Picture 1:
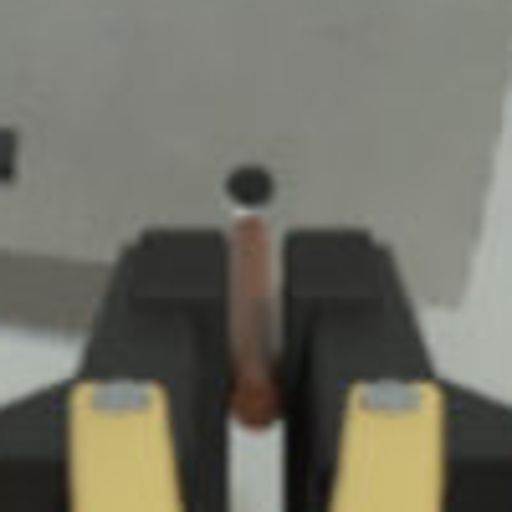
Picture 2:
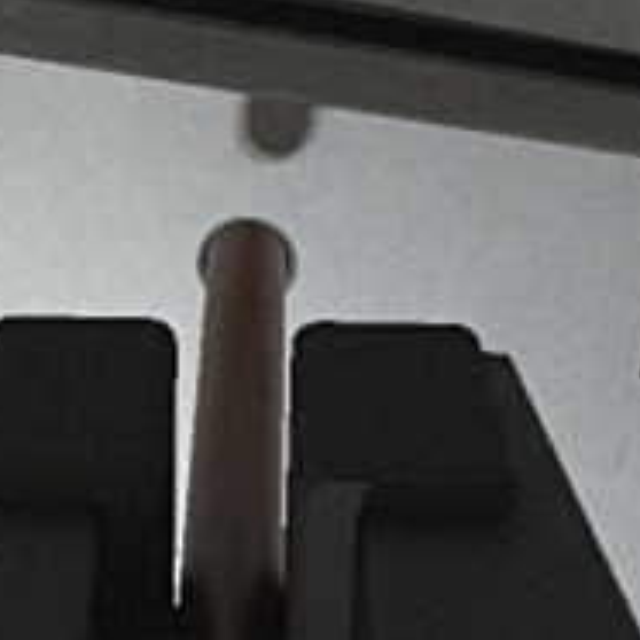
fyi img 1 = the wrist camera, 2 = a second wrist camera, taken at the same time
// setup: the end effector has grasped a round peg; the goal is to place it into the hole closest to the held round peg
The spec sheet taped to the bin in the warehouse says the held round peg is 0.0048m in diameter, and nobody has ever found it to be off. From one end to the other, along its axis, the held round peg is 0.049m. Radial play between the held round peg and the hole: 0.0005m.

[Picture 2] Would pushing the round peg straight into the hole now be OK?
Not yet. Tilt the round peg's tail end 4° closer to the camera, pivoting on its tip. Shift the round peg 3.0 mm farther from the camera. Then slide it straight in.
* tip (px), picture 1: (250, 235)
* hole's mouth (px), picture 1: (249, 190)
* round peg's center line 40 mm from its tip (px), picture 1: (255, 369)
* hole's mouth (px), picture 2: (247, 264)
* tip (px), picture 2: (246, 256)
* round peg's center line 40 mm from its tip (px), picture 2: (229, 613)
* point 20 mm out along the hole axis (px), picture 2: (246, 383)
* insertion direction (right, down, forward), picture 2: [-0.02, -0.35, 0.94]
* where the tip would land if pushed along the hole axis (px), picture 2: (247, 221)
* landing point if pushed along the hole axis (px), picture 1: (250, 213)
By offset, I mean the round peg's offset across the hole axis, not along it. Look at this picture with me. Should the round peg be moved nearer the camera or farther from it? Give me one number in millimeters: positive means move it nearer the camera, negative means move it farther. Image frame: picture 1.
+3.0 mm
